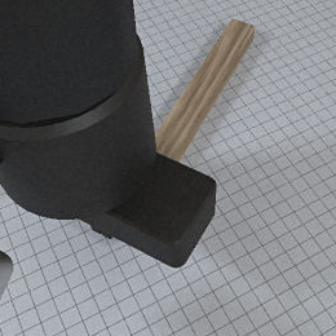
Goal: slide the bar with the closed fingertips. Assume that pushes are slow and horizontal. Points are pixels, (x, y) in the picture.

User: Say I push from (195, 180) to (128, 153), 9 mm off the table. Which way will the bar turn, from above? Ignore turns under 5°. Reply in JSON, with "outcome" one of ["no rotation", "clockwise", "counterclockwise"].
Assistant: {"outcome": "clockwise"}
